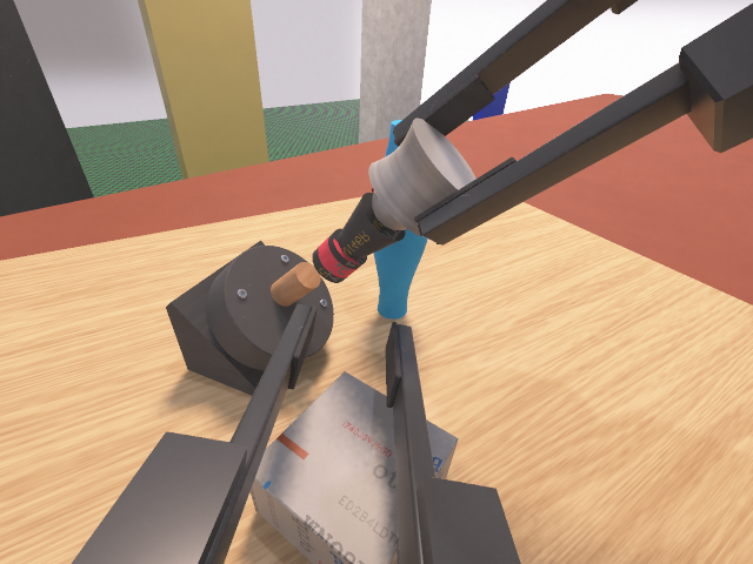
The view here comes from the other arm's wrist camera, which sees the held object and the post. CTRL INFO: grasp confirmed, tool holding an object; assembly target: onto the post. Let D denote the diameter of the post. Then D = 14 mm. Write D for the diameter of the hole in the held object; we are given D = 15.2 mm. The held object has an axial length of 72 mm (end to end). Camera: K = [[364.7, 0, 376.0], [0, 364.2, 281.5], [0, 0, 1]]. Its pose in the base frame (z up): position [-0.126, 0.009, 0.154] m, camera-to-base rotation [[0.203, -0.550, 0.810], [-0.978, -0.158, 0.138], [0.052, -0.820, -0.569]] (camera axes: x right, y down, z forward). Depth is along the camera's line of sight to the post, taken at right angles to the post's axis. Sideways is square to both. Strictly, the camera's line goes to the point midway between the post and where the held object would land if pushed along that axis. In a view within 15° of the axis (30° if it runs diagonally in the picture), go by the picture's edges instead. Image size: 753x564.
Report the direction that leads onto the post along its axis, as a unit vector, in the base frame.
[0.12, 0.69, -0.71]
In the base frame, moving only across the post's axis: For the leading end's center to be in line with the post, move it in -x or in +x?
-x
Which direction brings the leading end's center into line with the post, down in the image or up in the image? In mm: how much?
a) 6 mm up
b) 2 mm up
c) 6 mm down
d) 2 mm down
b
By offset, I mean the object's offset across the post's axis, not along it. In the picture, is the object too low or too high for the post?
It's too low in the picture.
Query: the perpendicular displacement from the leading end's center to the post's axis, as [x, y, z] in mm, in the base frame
[-2.0, 2.0, 1.6]
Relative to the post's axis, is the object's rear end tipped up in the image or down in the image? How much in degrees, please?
5.1° up
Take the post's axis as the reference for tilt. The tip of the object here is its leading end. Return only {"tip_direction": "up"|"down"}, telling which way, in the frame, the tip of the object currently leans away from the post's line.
{"tip_direction": "down"}
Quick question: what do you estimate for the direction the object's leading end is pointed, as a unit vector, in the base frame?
[0.05, 0.64, -0.76]
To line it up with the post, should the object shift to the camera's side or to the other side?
the camera's side
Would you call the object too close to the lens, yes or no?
No
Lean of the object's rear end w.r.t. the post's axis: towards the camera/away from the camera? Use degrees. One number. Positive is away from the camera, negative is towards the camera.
2.9
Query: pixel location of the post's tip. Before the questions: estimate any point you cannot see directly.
(308, 275)
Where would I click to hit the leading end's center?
(329, 265)
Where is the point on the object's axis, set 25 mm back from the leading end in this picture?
(363, 234)
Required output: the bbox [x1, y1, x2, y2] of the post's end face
[295, 261, 320, 288]
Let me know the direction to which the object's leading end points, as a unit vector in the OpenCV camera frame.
[-0.66, 0.50, 0.57]
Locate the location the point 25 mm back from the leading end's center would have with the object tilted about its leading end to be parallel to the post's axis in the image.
(365, 239)
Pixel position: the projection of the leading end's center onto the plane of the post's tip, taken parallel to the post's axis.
(314, 276)
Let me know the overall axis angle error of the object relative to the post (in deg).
5.9
